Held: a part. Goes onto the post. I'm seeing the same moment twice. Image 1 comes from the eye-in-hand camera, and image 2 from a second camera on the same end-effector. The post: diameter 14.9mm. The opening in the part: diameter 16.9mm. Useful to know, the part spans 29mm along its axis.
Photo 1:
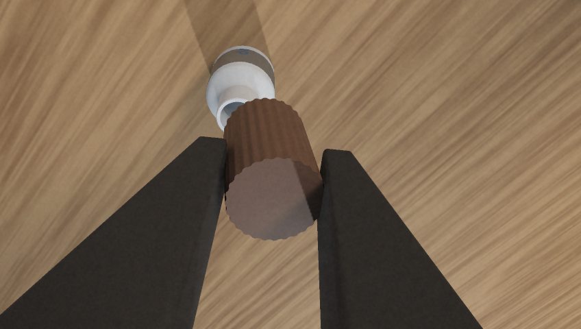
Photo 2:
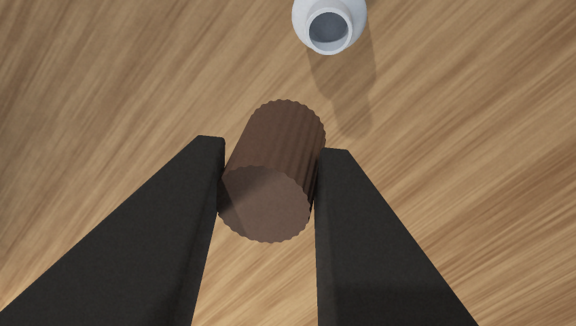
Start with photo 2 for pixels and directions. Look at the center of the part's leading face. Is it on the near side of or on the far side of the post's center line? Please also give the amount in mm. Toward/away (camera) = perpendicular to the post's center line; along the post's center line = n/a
15.3 mm to the far side
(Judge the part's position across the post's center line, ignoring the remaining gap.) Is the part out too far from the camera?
Yes
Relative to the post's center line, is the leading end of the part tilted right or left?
right
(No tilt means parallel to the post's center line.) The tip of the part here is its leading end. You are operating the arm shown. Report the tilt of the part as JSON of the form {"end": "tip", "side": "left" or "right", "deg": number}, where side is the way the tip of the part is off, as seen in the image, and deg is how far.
{"end": "tip", "side": "right", "deg": 5.3}
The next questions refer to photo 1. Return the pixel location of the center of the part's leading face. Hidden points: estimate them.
(264, 135)
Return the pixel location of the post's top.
(237, 118)
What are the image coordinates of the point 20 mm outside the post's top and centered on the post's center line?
(234, 147)
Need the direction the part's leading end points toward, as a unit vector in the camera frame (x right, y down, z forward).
[-0.13, -0.52, 0.85]
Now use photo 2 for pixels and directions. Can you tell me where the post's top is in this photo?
(328, 32)
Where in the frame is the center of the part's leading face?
(286, 135)
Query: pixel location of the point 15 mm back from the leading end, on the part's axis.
(274, 168)
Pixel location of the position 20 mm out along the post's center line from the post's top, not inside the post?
(328, 55)
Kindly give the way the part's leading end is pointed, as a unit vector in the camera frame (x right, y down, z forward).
[0.17, -0.56, 0.81]
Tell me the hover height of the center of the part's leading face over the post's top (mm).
39.1
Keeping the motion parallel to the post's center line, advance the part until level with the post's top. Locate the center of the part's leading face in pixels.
(296, 75)
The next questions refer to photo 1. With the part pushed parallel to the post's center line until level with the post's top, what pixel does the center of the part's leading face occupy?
(265, 77)
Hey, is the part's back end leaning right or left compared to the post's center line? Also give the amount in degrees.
5.2° right
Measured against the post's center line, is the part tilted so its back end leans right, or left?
right
